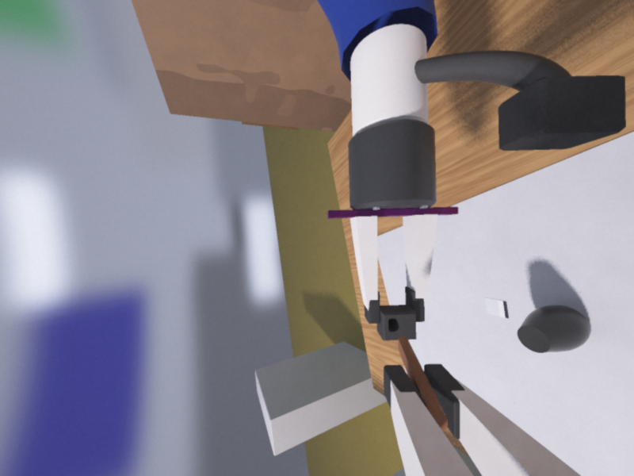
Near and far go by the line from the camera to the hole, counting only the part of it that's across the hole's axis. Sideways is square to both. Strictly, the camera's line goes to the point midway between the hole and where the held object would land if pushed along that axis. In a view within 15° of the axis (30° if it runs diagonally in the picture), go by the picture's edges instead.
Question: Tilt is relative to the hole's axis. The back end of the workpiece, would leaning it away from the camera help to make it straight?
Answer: Yes
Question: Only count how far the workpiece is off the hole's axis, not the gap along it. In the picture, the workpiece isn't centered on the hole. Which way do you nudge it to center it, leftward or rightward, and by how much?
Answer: Rightward, 2.8 mm
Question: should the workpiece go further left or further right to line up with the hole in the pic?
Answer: further right
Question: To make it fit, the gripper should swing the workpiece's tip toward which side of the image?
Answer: Left
